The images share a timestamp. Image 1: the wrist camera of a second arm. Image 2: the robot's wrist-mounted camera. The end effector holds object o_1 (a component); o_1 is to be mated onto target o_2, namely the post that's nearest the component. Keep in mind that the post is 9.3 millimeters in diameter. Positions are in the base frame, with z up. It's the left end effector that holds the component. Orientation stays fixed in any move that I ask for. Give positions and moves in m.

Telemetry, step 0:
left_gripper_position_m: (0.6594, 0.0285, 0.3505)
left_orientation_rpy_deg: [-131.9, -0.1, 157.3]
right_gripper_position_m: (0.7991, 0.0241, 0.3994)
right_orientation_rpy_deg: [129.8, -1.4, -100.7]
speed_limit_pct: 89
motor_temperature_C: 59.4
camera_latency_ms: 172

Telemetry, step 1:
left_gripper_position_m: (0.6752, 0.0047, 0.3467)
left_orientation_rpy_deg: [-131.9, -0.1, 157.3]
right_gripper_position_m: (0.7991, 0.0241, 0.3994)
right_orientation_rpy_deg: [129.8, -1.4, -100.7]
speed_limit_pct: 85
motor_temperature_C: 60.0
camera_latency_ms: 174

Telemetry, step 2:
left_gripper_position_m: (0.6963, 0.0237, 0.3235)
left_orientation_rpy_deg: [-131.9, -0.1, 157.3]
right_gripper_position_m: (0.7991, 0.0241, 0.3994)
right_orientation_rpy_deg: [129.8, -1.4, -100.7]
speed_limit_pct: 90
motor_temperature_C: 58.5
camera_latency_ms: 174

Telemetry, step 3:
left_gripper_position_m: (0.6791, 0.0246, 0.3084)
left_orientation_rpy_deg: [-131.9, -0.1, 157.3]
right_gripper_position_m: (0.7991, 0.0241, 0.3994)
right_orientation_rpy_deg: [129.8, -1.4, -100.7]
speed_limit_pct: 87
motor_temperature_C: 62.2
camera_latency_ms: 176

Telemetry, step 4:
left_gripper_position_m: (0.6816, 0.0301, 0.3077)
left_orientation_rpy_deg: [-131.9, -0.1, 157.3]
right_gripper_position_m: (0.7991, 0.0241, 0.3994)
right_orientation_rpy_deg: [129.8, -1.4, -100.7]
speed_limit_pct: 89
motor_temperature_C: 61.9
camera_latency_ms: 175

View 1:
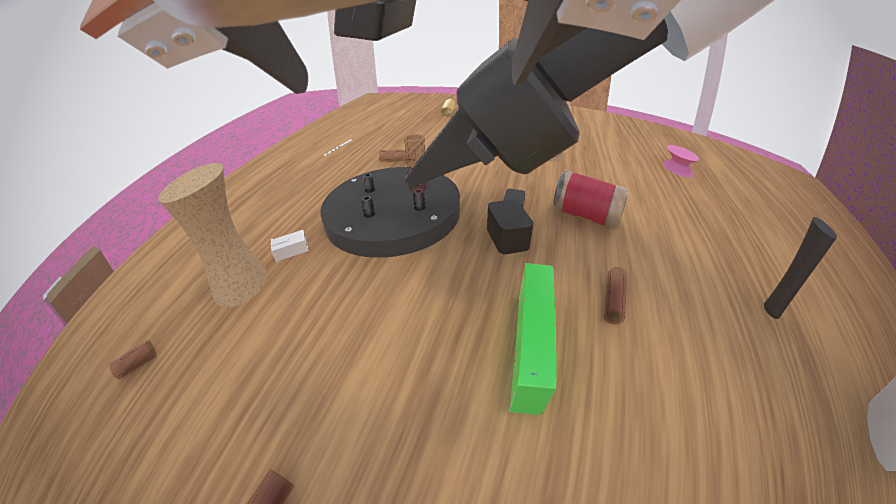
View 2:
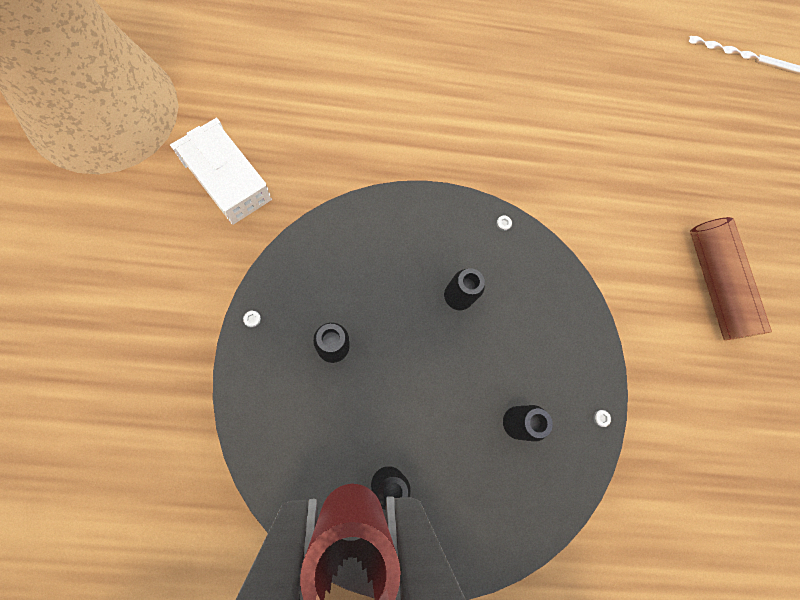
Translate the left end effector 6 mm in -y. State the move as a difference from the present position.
(0.0000, -0.0060, 0.0000)
